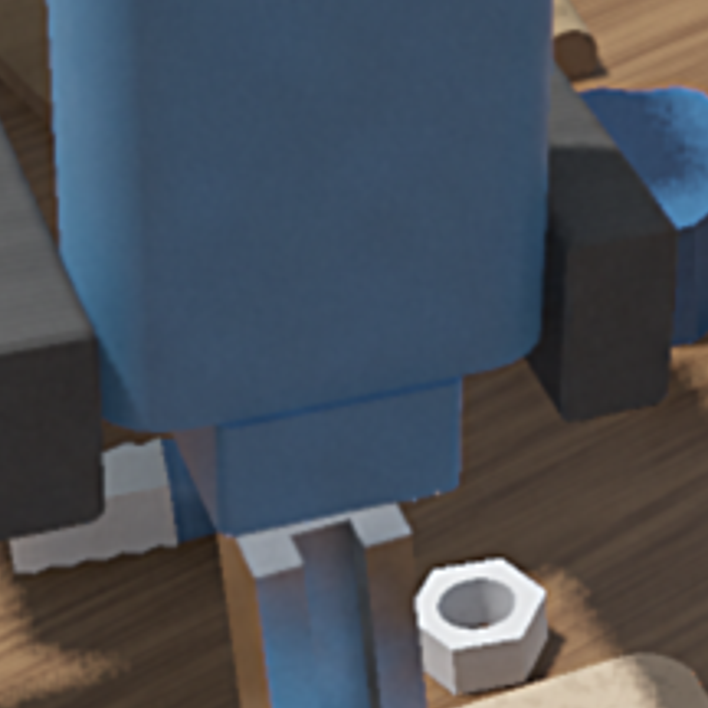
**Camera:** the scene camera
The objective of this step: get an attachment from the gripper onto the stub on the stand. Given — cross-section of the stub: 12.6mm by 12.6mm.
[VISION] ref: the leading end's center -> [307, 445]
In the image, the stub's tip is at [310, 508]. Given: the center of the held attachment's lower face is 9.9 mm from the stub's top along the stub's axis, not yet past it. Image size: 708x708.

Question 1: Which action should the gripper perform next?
Tilt the attachment's top 5° left, pivoting on its leading end. Move the attachment 5 mm farther from the camera. Then push it straight on.

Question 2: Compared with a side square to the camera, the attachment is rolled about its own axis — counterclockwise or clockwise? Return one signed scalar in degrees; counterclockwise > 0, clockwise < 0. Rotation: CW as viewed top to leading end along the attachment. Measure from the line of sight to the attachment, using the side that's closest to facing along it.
17
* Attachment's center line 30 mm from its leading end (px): [306, 109]
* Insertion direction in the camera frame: [-0.01, 0.85, 0.52]
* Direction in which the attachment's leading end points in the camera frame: [-0.09, 0.86, 0.50]
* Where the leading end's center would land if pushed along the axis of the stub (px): [319, 544]
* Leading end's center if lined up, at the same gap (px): [298, 409]
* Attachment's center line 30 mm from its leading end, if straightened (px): [270, 113]
